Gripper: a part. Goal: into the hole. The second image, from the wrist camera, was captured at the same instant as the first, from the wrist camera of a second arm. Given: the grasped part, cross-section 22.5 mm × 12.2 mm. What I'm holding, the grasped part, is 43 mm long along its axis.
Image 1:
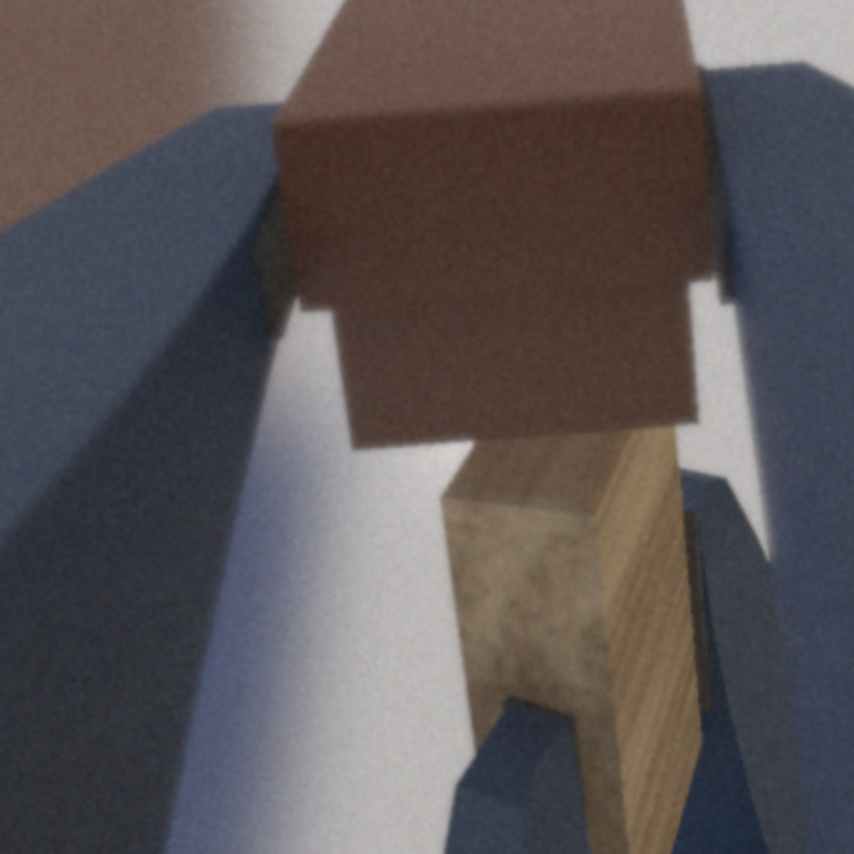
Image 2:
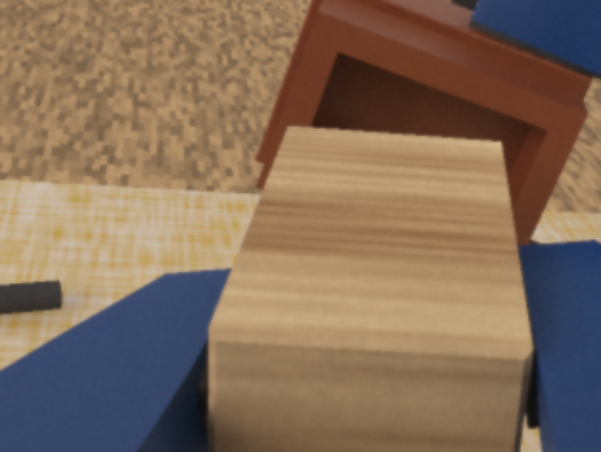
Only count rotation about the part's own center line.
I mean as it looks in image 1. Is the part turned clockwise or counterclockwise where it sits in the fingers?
counterclockwise

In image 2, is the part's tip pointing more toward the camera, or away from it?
away

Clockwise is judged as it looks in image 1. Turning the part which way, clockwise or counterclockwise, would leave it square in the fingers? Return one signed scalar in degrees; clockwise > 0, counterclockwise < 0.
+9
